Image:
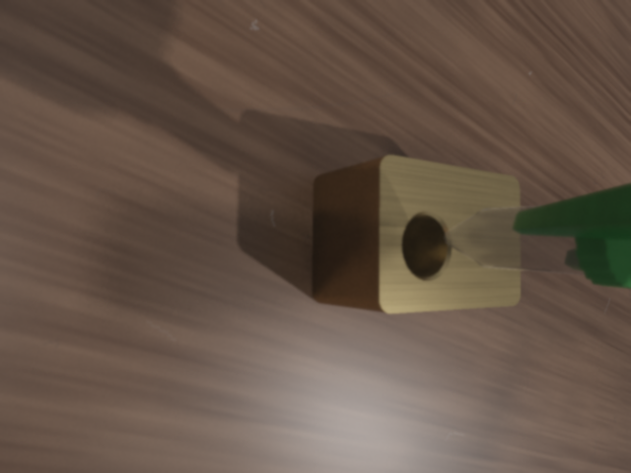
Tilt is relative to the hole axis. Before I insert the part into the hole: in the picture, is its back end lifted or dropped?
Dropped
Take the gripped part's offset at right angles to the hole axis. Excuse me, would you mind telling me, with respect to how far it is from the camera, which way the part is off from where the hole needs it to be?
Too near the camera
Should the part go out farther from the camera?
Yes
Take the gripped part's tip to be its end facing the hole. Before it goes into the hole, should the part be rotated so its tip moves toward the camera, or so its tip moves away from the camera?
It should be rotated so its tip moves toward the camera.
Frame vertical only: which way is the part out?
Toward the top
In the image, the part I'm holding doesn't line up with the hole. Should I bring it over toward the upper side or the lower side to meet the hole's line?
lower
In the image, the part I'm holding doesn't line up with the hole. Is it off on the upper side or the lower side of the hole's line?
upper
